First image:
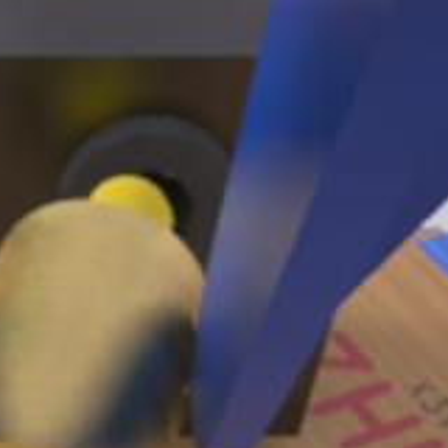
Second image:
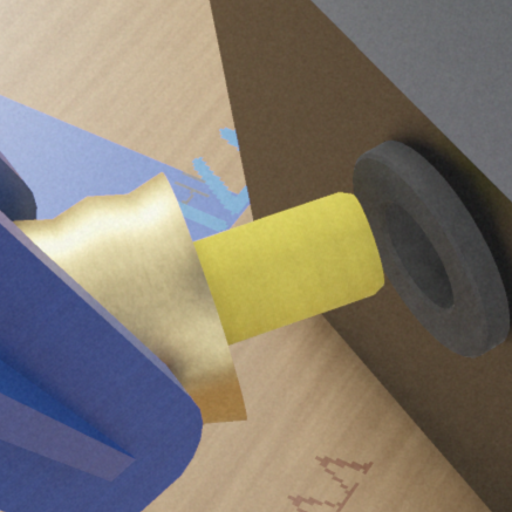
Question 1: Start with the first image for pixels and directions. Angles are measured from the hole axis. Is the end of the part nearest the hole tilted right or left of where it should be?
right
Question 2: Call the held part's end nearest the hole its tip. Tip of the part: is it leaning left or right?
Right.
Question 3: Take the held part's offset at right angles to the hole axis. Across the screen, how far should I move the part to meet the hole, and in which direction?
2 mm to the right
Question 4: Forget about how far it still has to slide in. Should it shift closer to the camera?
No
